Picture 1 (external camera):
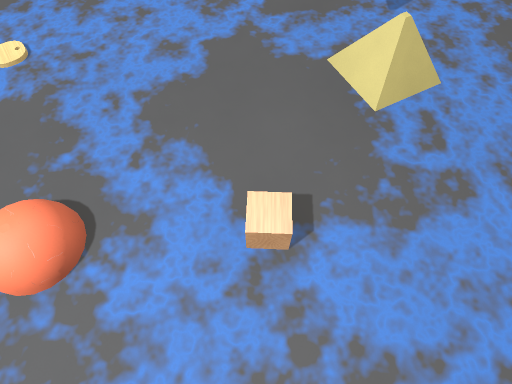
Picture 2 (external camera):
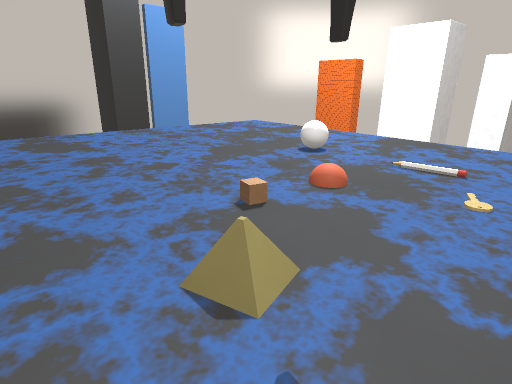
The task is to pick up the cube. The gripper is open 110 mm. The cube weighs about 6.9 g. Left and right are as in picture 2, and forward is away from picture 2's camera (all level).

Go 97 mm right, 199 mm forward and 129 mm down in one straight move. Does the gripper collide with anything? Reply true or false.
false
